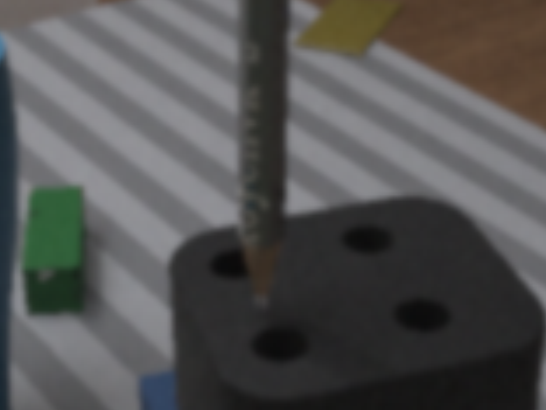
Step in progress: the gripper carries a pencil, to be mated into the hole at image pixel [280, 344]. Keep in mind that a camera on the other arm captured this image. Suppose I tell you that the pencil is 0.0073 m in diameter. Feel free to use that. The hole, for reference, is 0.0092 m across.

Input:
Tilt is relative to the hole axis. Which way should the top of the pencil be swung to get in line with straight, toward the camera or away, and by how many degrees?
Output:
Away from the camera, 4°
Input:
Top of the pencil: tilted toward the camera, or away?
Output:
Toward
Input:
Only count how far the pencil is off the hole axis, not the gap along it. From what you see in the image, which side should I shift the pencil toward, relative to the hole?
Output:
The right
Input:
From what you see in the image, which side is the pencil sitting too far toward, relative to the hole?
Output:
The left
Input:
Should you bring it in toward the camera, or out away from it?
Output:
In toward the camera
